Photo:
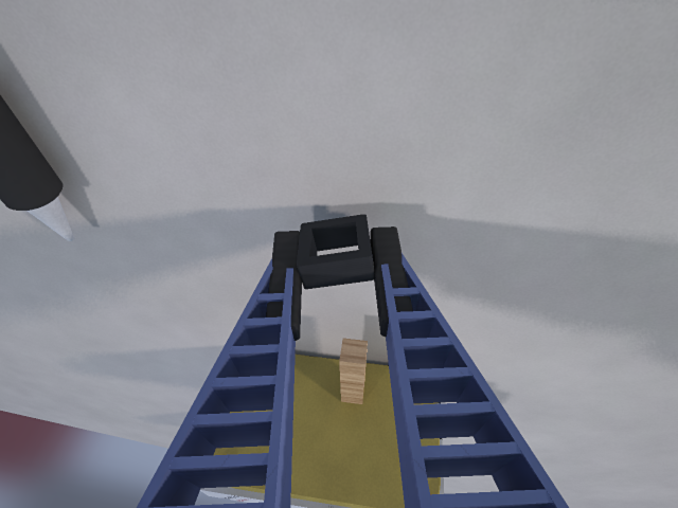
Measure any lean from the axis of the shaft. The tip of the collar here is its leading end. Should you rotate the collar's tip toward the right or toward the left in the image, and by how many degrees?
Toward the left, 8.3°
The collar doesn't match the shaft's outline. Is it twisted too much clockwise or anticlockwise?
anticlockwise
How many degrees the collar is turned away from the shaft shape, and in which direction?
10.0° counterclockwise
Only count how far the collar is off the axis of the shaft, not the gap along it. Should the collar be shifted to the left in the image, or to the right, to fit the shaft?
It should be shifted to the right.
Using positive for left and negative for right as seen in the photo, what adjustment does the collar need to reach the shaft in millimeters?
-4.5 mm
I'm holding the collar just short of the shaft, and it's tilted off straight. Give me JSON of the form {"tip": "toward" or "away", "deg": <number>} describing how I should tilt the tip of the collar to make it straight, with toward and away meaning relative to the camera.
{"tip": "away", "deg": 9.3}
